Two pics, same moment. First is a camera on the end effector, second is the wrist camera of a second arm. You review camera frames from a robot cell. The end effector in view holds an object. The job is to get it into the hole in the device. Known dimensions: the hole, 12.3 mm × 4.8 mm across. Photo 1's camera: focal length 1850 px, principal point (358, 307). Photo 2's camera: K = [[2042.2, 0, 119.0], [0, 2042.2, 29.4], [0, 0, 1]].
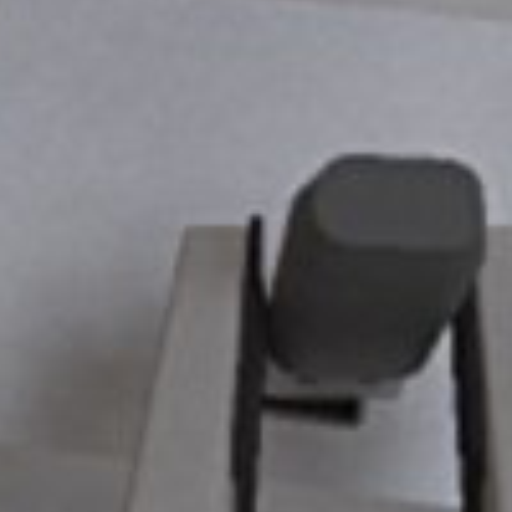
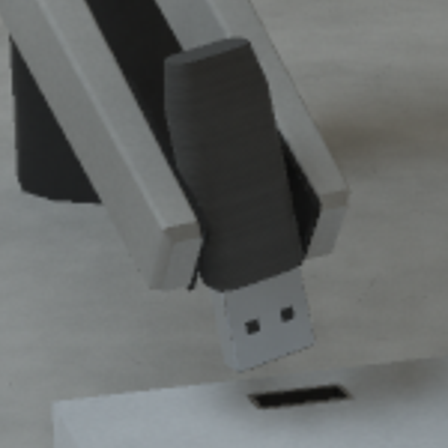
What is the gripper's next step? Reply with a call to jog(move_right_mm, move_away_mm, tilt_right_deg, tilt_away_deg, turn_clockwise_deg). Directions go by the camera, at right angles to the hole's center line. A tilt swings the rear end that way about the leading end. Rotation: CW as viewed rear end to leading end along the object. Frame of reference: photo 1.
jog(-3.6, 1.8, -9, 4, 9)
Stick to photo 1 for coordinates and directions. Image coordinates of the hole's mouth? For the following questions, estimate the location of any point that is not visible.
(293, 387)
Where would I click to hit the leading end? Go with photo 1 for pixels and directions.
(331, 373)
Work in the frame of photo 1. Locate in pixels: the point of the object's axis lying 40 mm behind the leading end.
(393, 218)
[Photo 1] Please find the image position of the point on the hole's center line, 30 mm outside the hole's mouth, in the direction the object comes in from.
(257, 276)
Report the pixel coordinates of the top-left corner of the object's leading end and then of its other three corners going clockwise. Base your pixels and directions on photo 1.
(264, 346), (398, 351), (398, 400), (263, 395)
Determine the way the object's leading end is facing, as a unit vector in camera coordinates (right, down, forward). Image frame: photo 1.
[-0.12, 0.30, 0.95]
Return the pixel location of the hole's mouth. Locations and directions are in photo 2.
(300, 396)
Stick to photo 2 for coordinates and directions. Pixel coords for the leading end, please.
(270, 355)
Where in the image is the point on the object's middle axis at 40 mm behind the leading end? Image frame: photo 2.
(212, 75)
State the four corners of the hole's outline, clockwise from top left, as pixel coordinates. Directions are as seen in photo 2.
(251, 396), (337, 385), (349, 397), (262, 408)
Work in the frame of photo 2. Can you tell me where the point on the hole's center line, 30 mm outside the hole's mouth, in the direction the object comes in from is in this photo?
(296, 183)
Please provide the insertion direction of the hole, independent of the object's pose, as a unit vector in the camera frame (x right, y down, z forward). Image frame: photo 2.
[0.03, 0.98, 0.18]
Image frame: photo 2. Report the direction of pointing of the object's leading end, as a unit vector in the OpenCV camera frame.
[0.21, 0.95, 0.22]
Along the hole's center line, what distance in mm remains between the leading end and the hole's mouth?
6 mm
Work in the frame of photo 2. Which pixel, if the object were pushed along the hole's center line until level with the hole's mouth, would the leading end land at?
(271, 400)
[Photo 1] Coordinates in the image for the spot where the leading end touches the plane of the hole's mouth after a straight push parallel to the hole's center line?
(337, 393)
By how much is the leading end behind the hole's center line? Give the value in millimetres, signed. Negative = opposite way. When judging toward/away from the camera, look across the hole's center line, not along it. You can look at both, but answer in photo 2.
-1
